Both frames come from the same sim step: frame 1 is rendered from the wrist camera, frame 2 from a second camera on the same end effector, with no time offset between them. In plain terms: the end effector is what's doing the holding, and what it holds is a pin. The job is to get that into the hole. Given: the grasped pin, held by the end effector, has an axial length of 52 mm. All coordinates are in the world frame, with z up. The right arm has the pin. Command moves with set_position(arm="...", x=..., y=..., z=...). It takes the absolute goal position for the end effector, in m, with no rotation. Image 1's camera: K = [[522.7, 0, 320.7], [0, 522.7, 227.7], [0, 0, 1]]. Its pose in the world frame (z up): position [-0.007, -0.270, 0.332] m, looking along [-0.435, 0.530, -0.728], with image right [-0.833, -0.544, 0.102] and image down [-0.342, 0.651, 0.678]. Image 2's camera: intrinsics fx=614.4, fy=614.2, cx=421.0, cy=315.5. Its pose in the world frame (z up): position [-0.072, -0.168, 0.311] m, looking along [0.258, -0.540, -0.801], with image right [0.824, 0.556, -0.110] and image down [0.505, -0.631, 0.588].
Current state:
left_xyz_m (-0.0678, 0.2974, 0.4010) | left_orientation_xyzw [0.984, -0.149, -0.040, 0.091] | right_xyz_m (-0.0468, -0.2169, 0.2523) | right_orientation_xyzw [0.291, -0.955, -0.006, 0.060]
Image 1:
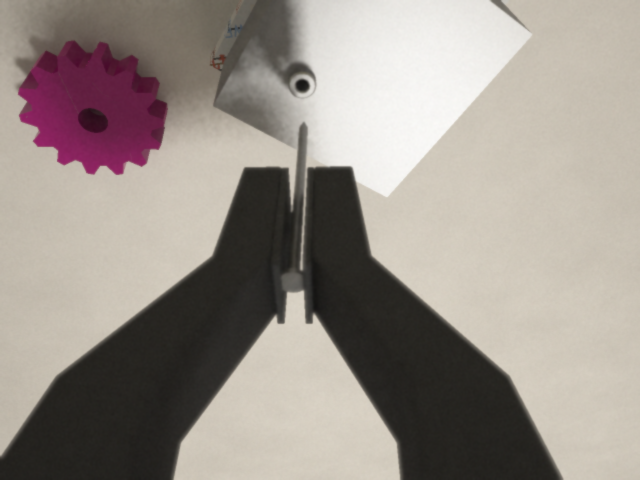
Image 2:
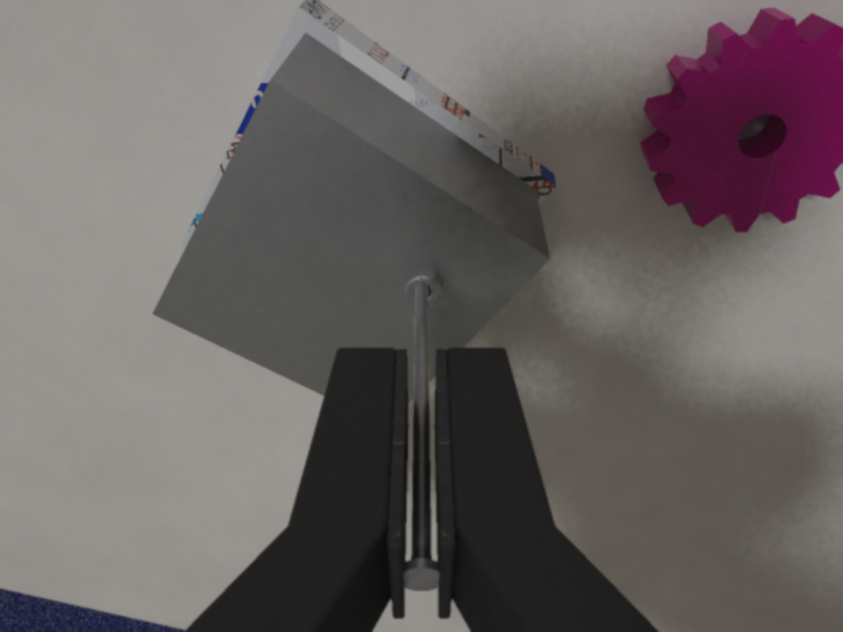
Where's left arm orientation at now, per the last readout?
[0.984, -0.149, -0.040, 0.091]

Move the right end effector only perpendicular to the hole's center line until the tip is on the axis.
set_position(arm="right", x=-0.0430, y=-0.2224, z=0.2520)

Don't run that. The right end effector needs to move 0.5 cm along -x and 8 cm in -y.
set_position(arm="right", x=-0.0518, y=-0.2969, z=0.2523)
